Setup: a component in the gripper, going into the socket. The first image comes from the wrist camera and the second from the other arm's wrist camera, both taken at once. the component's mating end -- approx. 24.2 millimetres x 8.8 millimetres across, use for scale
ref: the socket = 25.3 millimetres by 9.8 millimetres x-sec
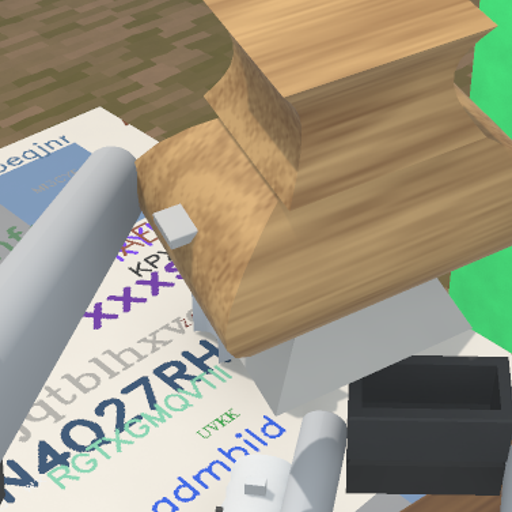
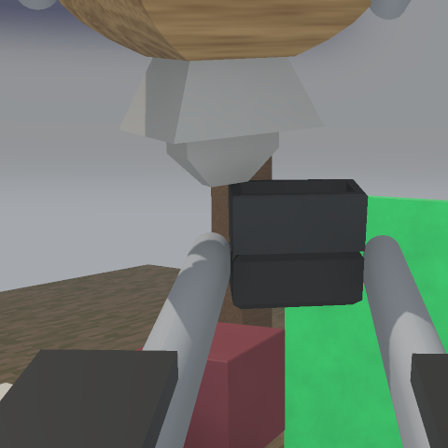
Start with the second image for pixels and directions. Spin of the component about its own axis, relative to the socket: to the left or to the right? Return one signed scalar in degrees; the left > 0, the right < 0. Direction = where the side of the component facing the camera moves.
-29.7

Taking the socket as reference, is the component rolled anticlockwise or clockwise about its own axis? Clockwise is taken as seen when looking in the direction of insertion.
anticlockwise

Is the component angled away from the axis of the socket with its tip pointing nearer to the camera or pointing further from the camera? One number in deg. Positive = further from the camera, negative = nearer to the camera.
-2.1

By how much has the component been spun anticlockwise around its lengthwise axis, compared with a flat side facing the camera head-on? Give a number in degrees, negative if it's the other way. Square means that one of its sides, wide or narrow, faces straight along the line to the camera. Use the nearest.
+32.9

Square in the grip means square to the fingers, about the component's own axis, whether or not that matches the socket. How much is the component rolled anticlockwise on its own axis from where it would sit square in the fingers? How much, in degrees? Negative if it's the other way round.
+29.7

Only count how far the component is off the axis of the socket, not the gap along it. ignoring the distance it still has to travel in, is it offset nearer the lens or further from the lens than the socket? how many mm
further from the lens, 2 mm

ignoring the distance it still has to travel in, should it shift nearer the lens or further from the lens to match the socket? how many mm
nearer the lens, 2 mm

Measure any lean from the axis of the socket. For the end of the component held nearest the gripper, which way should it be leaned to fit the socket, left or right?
right

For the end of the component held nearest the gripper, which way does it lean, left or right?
left
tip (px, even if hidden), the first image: (344, 368)
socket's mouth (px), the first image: (430, 386)
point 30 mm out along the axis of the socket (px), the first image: (443, 279)
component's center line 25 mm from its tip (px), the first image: (343, 275)
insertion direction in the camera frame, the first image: [-0.04, 0.70, 0.71]
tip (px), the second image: (225, 182)
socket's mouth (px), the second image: (296, 186)
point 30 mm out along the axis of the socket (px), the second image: (299, 50)
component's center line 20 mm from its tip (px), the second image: (222, 93)
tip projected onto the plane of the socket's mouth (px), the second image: (225, 183)
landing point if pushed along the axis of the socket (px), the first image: (344, 369)

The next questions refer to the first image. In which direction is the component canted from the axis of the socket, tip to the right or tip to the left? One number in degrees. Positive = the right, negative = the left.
+1.4
